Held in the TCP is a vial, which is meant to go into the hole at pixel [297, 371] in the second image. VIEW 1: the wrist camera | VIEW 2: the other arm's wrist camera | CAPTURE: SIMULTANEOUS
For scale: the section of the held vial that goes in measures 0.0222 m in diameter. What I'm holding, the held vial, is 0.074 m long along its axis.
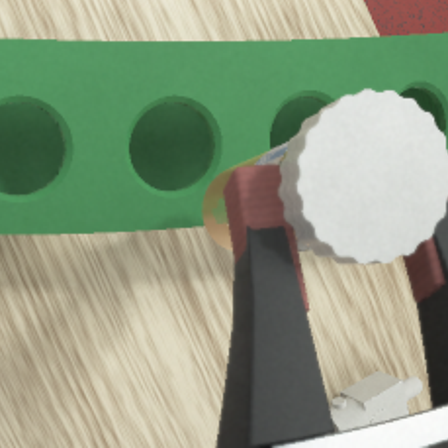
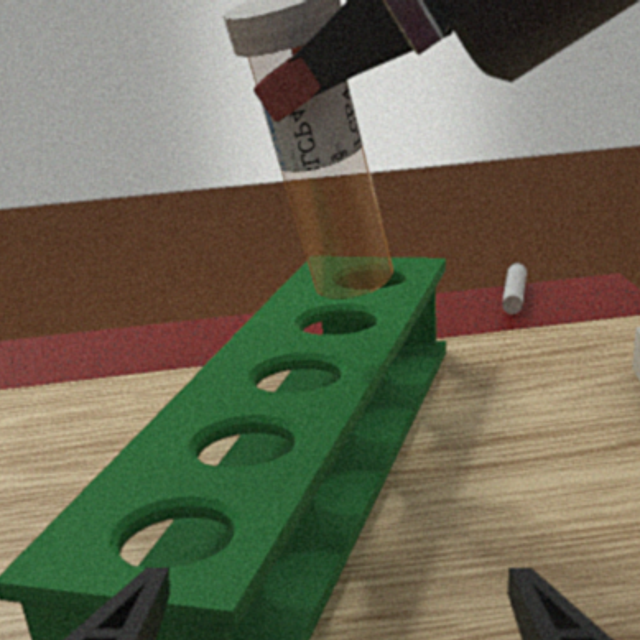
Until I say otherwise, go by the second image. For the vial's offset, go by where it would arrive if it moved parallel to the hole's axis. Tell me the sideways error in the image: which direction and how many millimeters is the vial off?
Right, 18 mm

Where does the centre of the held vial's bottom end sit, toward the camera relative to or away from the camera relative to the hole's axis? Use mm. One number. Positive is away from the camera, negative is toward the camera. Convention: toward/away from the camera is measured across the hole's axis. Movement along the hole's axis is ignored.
4

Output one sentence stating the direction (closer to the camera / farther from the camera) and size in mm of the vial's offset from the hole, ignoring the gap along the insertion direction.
The vial is 4 mm farther from the camera.

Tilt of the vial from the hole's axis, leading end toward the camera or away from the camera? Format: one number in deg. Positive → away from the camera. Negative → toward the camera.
6

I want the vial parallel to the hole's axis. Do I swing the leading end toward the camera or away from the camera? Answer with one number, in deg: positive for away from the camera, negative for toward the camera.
-6

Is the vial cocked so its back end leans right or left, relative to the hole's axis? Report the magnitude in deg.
Left, 11°
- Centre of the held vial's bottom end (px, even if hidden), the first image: x=244, y=208
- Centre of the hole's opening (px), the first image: x=174, y=146
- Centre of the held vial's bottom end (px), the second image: x=355, y=282
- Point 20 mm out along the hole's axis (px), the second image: x=290, y=305
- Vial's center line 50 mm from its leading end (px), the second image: x=306, y=100
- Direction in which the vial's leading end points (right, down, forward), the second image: [0.25, 0.78, 0.58]
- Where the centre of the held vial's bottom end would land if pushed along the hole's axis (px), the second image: x=359, y=361
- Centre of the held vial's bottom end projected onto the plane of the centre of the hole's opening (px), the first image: x=207, y=202

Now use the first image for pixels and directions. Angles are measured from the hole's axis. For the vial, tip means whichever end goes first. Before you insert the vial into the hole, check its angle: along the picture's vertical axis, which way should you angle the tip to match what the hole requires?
Up
